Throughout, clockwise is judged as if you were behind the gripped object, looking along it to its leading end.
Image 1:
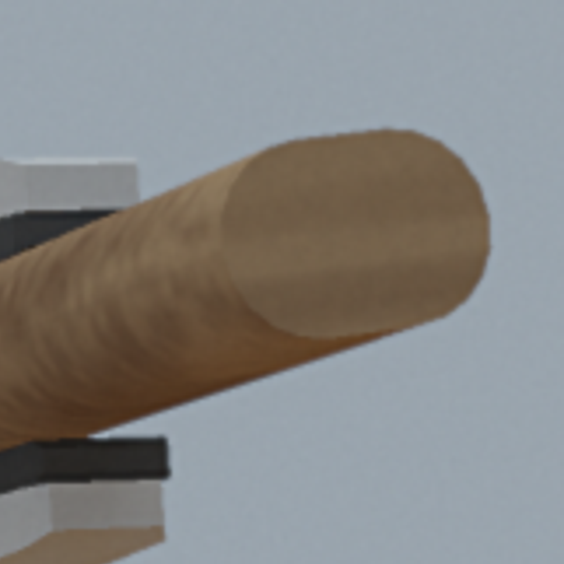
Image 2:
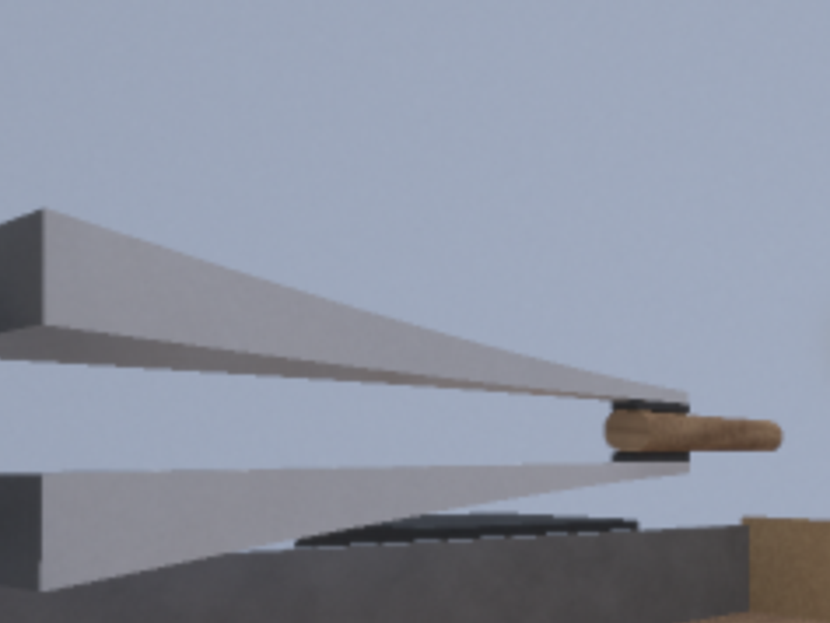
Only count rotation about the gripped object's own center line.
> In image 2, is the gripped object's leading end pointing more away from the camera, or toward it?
away
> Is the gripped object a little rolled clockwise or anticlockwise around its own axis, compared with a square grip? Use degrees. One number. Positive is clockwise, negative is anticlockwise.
+5
